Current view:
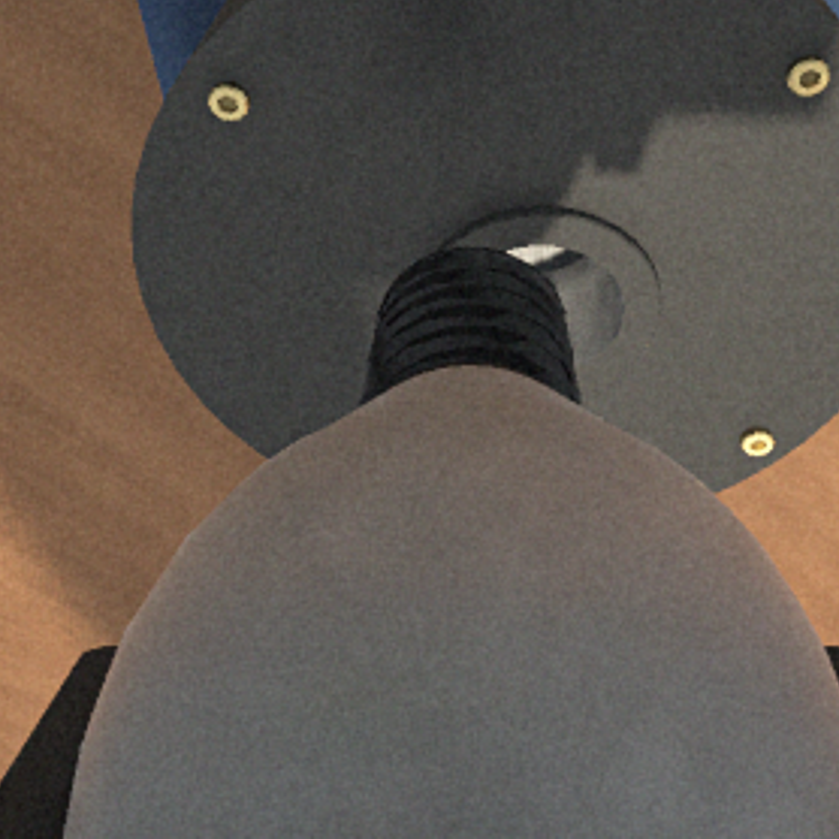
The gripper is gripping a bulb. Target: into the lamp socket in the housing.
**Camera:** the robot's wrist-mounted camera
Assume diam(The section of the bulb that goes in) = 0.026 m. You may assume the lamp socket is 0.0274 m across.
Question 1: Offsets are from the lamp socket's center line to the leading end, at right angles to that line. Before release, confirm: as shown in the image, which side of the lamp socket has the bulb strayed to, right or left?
Left

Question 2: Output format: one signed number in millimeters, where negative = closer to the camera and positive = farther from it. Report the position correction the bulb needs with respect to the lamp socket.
16.5

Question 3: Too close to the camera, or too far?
Too close.

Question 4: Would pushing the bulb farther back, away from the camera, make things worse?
No

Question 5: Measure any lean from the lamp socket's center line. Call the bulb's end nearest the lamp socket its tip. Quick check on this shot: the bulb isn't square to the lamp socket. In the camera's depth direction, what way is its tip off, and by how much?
Away from the camera, 9°

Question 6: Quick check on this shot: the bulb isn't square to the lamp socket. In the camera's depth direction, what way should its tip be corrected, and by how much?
Toward the camera, 9°
